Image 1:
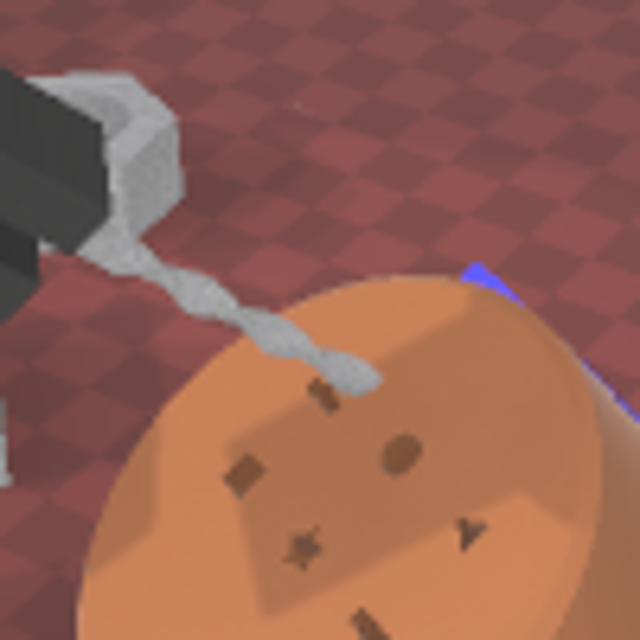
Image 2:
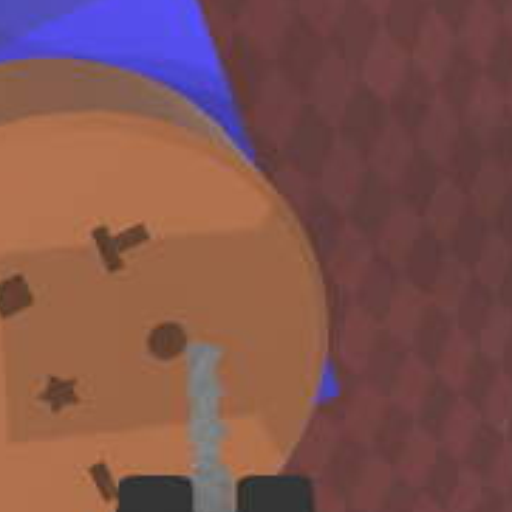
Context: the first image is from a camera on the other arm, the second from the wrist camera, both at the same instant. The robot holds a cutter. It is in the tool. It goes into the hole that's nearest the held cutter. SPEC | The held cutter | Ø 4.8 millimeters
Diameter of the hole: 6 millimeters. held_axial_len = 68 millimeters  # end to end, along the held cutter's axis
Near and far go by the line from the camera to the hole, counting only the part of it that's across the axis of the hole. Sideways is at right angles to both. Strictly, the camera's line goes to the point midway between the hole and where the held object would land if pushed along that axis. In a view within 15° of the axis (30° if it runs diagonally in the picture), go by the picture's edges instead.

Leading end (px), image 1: (368, 385)
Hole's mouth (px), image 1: (400, 454)
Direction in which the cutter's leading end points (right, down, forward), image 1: [0.74, 0.38, 0.55]
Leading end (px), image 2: (204, 349)
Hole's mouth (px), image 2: (167, 341)
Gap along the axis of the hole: 10.4 mm
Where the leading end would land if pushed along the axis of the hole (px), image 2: (183, 317)
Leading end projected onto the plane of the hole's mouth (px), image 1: (410, 425)
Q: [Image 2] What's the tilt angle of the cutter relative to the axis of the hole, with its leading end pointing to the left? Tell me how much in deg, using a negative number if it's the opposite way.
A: -12
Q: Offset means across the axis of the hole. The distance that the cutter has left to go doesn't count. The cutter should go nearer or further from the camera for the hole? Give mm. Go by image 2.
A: Further, 2.0 mm.
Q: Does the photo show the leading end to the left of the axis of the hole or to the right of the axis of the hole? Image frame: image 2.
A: Right
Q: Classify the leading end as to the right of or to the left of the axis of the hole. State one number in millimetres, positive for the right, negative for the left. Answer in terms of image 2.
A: 3.7
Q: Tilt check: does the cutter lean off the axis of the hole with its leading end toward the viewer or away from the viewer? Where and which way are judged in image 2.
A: Away
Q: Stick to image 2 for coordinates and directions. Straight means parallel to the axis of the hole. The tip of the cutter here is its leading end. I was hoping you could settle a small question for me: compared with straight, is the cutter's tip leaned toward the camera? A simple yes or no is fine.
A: No
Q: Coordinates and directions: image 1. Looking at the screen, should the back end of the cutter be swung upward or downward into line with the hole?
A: upward
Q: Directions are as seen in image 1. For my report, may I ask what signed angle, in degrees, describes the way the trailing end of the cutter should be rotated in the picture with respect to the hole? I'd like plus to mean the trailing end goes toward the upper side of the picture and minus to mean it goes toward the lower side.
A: +13°
